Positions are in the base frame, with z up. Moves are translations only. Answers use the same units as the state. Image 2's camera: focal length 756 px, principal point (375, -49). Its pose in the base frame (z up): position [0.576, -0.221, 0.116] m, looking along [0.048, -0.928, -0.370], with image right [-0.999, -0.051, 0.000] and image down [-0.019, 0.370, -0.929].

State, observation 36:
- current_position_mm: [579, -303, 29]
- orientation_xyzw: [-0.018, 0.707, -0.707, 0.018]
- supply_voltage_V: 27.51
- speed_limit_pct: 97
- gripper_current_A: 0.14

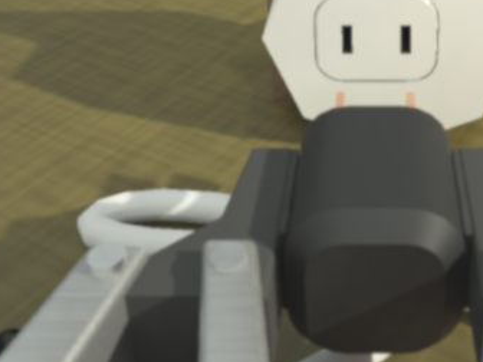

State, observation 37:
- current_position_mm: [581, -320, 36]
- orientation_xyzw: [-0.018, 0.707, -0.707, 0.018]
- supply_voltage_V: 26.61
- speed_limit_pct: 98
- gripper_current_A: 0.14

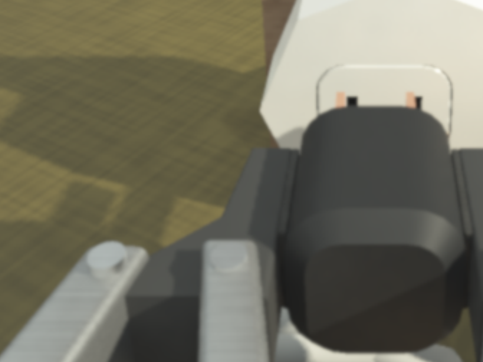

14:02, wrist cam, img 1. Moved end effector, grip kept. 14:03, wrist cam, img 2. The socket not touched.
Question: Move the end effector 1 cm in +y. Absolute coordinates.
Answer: [581, -310, 36]
